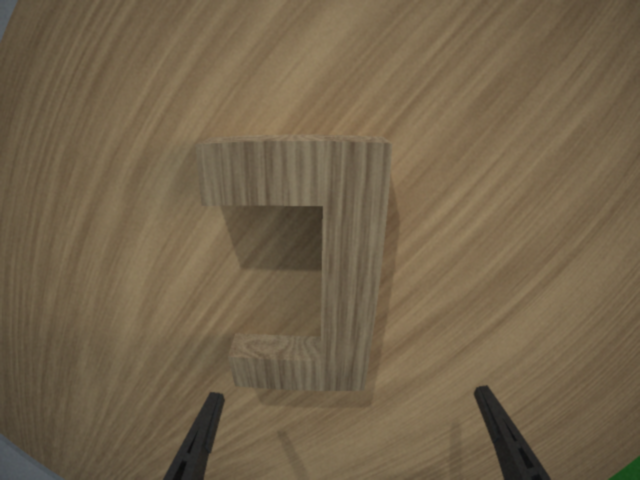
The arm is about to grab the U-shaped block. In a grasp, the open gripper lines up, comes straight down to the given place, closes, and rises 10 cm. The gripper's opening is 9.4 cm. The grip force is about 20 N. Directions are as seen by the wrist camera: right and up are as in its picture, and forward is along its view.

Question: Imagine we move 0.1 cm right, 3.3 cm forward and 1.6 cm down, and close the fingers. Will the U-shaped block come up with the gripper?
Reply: No.
